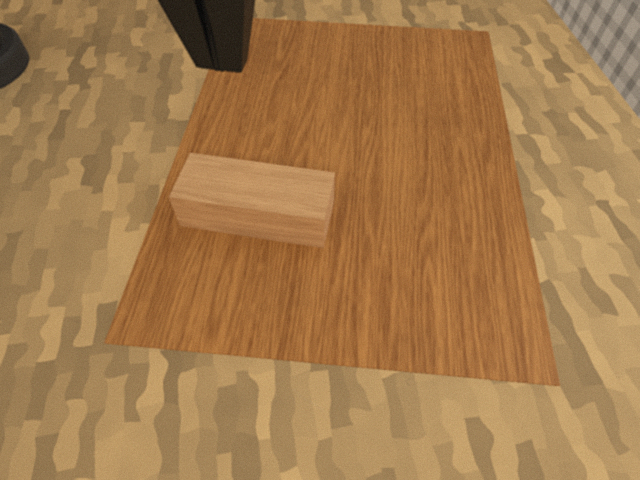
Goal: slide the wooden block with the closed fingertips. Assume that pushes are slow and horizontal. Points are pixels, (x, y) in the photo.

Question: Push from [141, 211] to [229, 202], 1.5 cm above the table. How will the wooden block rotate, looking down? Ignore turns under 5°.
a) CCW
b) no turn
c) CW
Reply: b
